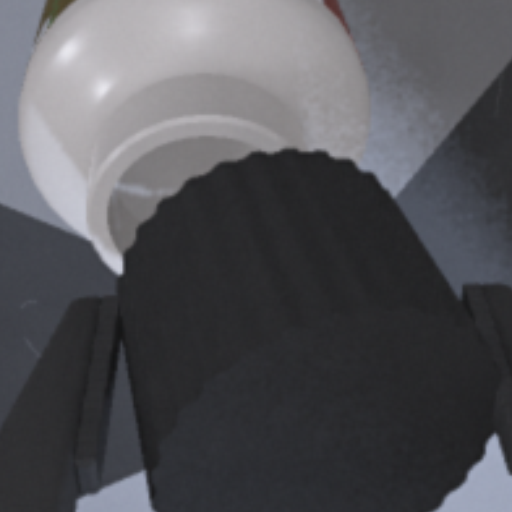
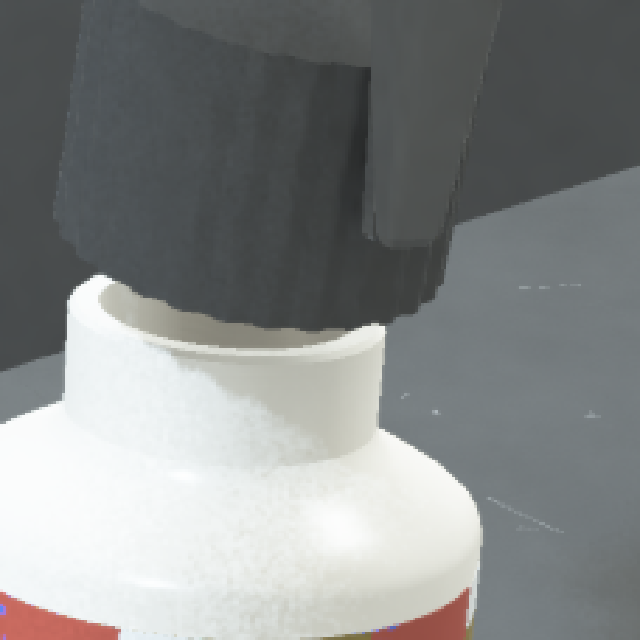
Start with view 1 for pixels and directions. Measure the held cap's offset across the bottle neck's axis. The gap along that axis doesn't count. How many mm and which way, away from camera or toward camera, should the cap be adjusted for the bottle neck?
2.3 mm toward the camera.
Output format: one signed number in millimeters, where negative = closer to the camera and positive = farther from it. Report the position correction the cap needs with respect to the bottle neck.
-2.3
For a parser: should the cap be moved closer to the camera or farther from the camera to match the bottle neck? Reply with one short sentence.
It should be moved closer to the camera.
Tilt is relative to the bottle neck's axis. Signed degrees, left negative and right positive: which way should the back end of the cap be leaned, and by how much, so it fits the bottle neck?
-10°
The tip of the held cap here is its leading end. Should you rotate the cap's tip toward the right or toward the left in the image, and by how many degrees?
Toward the right, 10°
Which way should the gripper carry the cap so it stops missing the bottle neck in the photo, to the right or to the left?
It should carry it to the left.
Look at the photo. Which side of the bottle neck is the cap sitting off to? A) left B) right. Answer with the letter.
B
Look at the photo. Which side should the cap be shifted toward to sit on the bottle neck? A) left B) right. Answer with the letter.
A
